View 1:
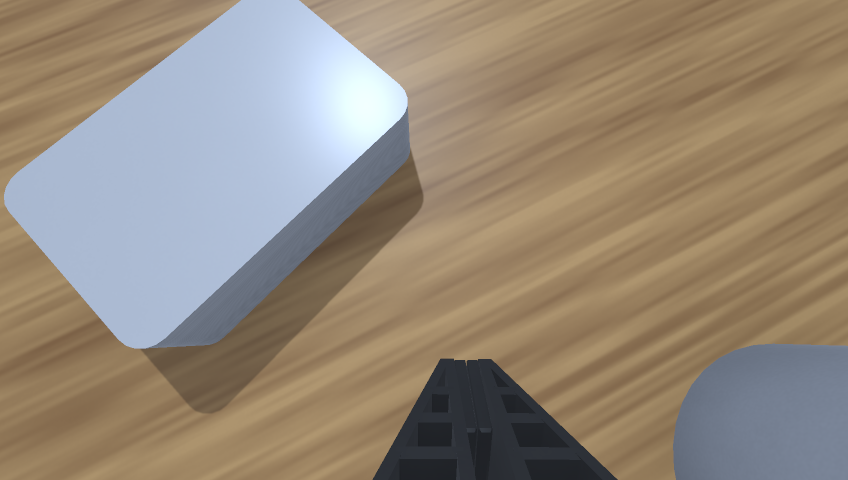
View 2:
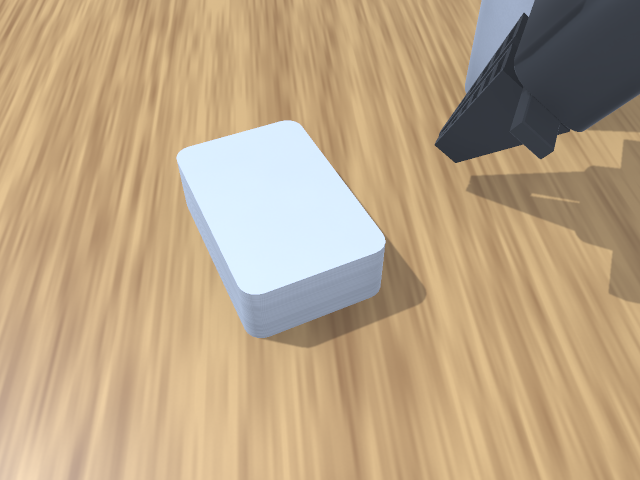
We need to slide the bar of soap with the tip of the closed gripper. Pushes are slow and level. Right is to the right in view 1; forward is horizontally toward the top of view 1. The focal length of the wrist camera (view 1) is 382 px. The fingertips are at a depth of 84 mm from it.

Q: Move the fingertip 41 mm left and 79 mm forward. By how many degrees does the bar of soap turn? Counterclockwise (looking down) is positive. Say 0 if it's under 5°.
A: 37

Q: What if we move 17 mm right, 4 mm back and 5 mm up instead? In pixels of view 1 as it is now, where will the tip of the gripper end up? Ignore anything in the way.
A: (549, 406)

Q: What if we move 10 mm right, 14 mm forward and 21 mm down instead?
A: (491, 321)

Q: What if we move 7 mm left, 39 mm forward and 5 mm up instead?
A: (433, 208)

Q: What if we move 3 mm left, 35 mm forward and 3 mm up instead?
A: (448, 227)
